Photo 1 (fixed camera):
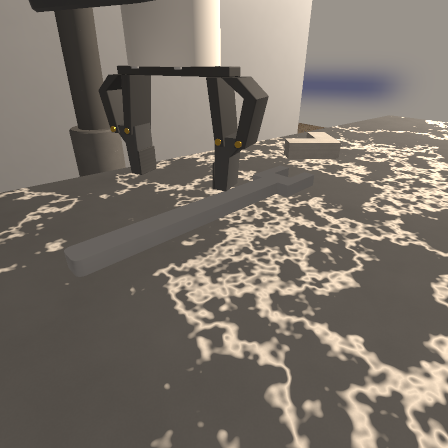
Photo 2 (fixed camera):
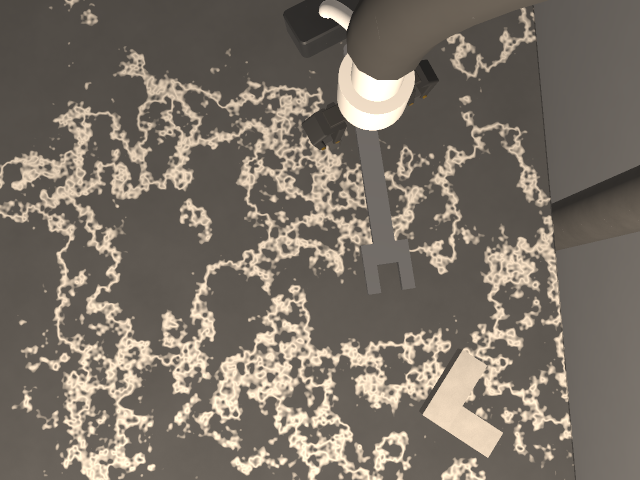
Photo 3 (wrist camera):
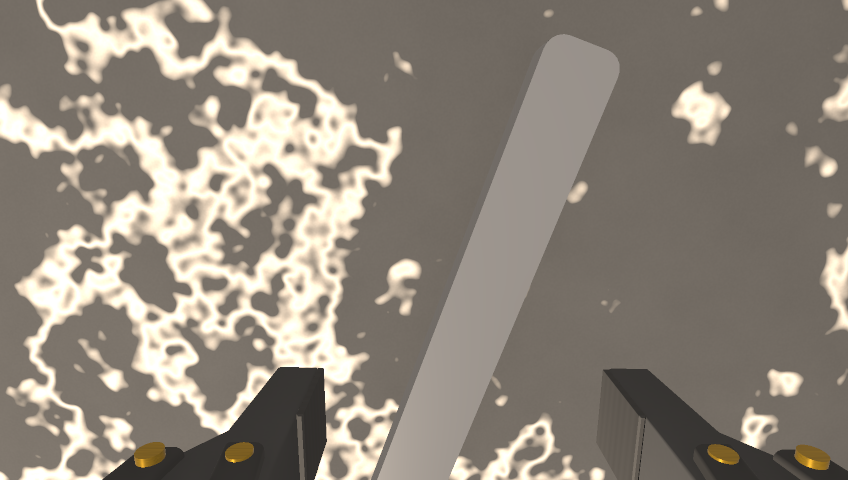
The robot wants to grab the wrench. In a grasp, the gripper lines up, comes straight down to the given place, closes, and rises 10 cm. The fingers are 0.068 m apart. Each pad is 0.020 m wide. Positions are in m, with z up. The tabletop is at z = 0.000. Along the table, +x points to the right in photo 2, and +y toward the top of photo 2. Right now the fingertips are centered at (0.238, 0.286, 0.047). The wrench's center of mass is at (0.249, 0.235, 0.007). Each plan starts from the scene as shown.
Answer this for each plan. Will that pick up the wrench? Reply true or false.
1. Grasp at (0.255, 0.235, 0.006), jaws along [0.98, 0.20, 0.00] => true
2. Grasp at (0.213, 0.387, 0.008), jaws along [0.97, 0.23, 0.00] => false
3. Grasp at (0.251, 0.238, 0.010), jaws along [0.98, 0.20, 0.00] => true
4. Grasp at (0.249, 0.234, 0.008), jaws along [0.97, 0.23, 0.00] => true
